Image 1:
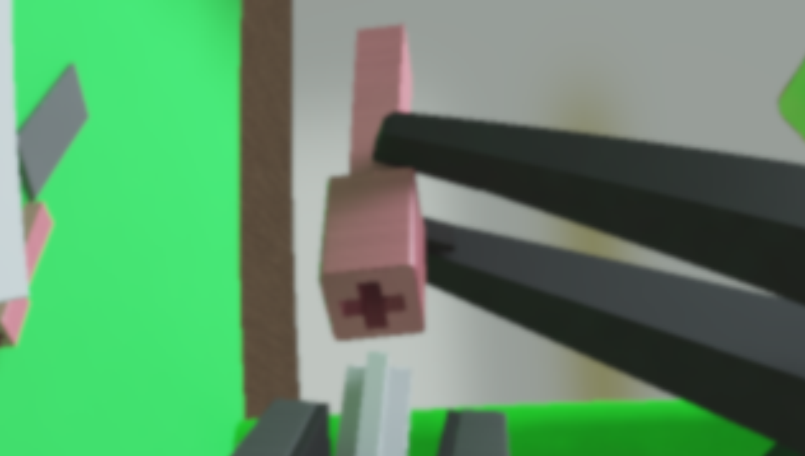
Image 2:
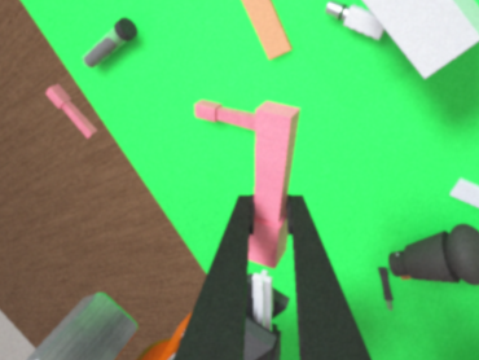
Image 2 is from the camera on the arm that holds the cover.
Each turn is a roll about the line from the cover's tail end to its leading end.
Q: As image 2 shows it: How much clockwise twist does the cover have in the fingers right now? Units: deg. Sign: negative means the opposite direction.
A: +24

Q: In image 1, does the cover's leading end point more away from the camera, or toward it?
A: toward

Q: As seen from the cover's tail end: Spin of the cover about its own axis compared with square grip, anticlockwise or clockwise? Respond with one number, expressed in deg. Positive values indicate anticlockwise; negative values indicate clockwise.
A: -24

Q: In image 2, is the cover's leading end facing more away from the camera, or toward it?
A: away

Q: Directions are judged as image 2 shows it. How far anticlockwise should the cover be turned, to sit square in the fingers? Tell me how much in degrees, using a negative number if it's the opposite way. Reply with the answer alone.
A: +24
